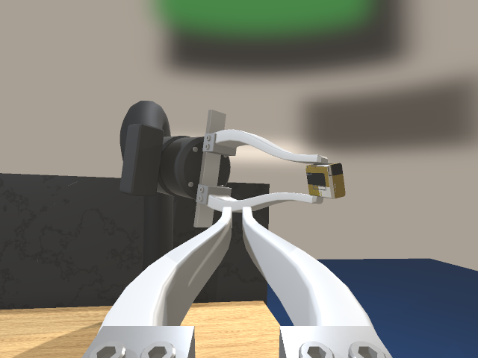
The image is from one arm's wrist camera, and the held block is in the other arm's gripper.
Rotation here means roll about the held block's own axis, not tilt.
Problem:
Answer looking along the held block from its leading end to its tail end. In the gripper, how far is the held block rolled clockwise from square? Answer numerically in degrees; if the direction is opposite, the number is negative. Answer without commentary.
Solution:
-17
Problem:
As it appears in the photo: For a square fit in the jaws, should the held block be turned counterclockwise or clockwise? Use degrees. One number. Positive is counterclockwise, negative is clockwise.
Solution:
-17
